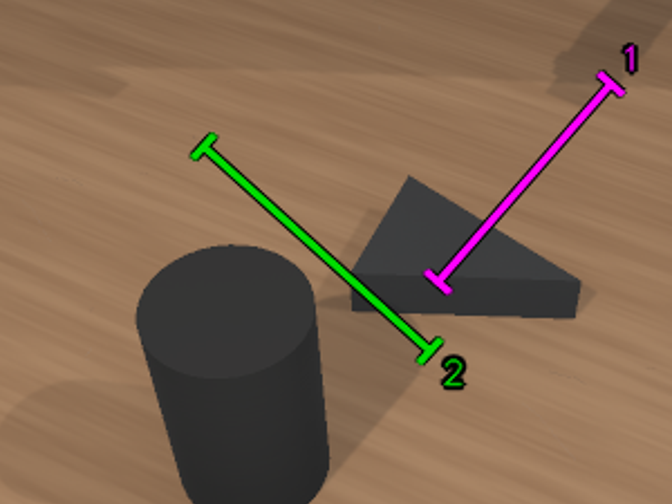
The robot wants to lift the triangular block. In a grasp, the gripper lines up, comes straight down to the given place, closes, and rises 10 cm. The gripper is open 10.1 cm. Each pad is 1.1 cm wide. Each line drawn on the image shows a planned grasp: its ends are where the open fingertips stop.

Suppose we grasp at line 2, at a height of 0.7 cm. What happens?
A finger catches its edge, and pushes it aside.
